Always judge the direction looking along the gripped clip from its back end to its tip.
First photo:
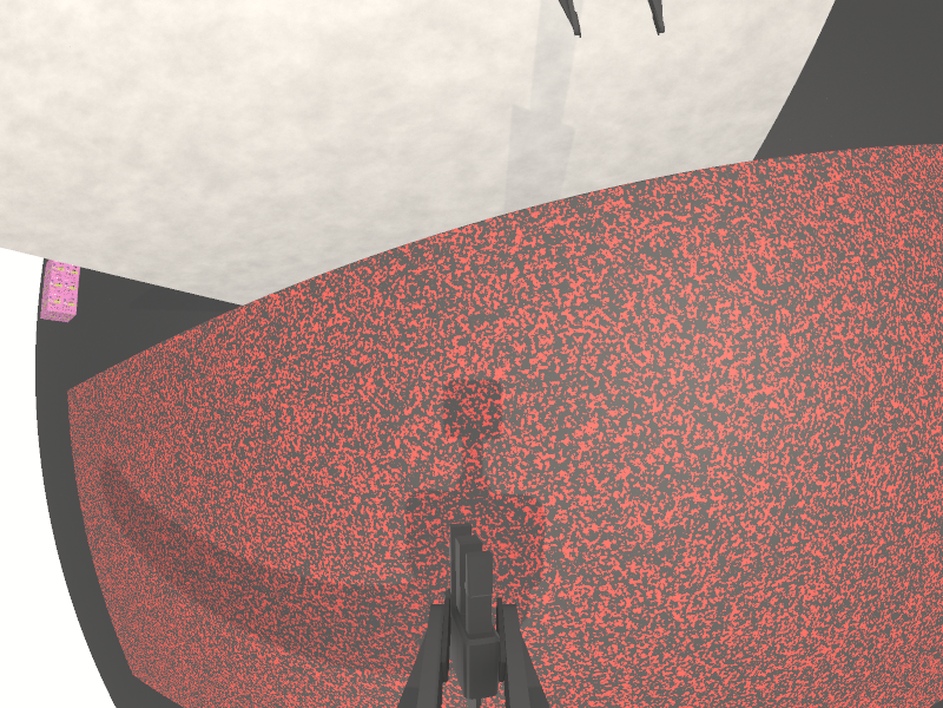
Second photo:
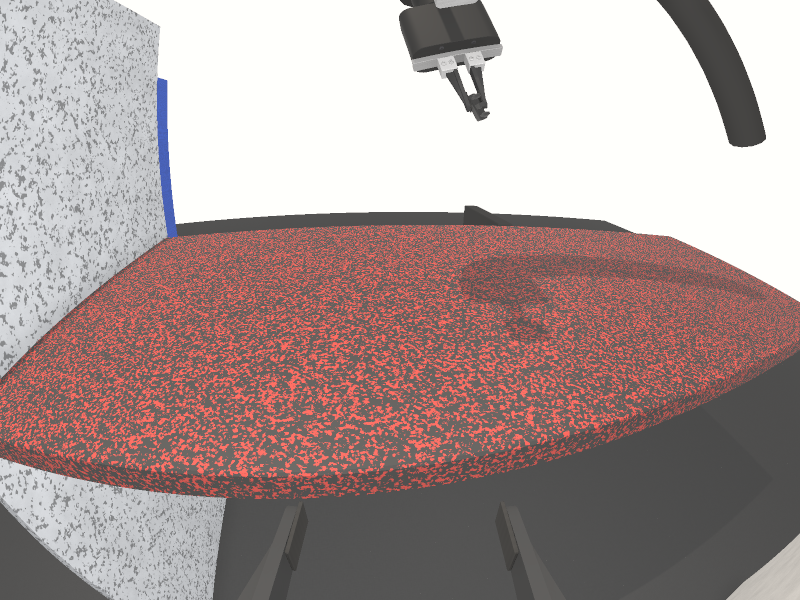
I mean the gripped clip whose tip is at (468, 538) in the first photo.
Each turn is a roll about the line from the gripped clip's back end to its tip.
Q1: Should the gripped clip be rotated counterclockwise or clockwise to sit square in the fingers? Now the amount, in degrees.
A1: Counterclockwise, 13.3°
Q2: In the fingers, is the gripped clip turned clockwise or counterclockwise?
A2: Clockwise
